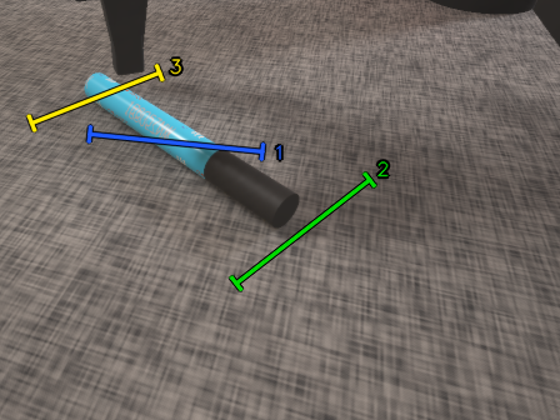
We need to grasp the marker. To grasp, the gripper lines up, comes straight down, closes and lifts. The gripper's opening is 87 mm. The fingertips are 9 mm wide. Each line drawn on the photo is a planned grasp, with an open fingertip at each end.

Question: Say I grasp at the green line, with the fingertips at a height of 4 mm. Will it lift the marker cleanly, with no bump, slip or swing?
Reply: No
